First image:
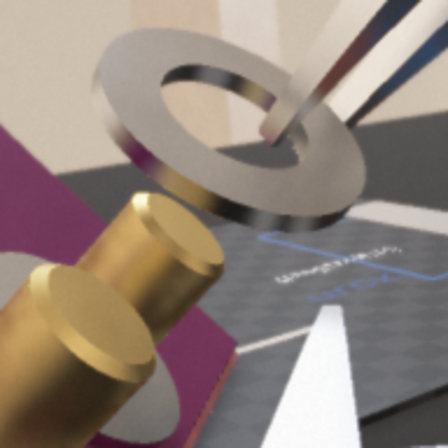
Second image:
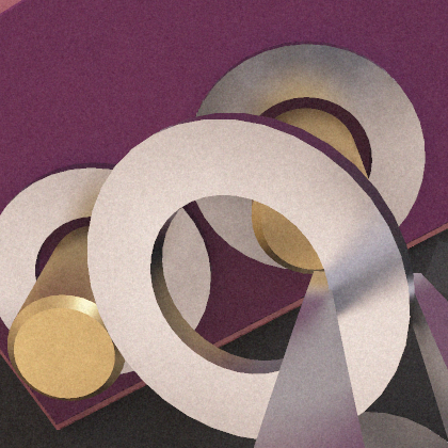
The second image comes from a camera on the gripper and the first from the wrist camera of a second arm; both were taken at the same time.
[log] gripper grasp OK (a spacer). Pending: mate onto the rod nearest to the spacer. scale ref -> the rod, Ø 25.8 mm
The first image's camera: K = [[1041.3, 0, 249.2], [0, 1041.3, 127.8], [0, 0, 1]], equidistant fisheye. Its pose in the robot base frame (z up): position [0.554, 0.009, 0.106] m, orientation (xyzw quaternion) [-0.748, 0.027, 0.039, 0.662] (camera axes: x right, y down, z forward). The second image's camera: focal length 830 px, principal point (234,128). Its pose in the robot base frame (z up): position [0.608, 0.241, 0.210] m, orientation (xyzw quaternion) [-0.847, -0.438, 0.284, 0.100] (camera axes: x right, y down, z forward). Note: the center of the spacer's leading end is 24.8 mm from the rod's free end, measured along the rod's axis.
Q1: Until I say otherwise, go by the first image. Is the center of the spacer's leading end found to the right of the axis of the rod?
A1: No

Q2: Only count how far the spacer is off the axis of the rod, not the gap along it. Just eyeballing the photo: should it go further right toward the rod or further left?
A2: It should go further right.

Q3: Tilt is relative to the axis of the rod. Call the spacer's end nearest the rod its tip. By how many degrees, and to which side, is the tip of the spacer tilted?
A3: 11° to the right

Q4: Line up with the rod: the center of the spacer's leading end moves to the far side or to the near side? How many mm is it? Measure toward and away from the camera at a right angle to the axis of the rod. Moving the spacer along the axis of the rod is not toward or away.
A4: Far side, 11.5 mm

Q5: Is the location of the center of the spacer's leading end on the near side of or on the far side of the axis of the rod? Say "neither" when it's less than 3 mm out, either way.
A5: Near side

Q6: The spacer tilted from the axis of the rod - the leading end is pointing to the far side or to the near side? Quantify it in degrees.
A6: Far side, 17 degrees
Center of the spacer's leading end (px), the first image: (226,131)
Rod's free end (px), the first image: (185,228)
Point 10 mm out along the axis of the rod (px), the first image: (215,195)
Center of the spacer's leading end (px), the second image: (246,275)
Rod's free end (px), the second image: (315,220)
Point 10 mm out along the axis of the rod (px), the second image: (318,240)
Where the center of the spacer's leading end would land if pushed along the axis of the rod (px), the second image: (248,220)
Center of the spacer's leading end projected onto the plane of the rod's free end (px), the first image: (149,219)

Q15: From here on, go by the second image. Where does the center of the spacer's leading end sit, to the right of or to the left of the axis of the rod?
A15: Left

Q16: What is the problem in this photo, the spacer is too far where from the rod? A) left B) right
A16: A
